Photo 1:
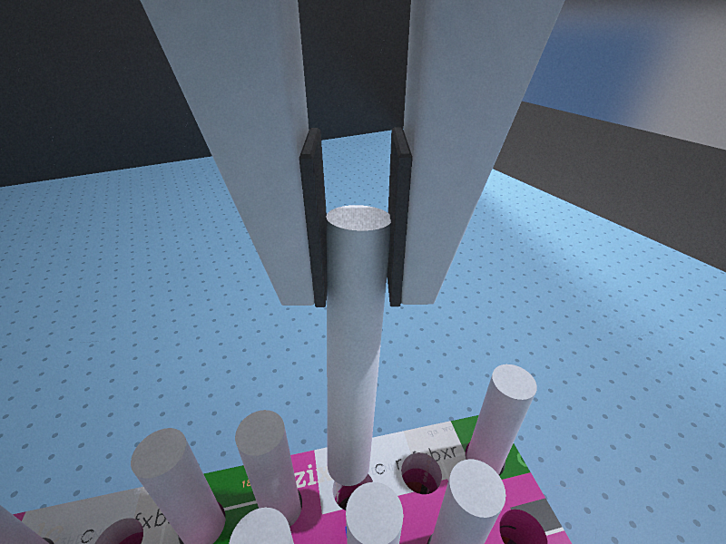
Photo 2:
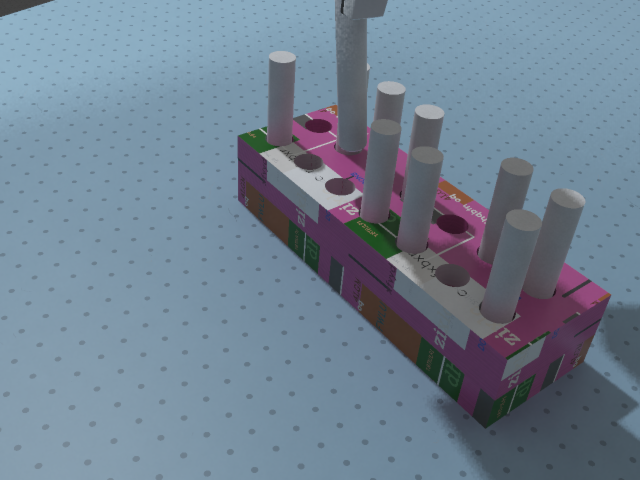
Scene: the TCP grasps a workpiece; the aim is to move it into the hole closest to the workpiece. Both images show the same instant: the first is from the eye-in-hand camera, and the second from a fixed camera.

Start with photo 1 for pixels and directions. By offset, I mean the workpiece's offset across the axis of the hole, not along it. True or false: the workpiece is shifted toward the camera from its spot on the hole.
True

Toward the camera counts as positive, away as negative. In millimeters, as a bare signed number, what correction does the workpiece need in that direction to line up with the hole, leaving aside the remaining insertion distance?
-4

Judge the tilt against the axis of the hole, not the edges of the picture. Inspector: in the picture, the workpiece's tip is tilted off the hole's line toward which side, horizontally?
Left

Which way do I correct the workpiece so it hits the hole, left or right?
right

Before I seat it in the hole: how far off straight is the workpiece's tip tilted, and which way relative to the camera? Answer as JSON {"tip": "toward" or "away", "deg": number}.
{"tip": "toward", "deg": 5}
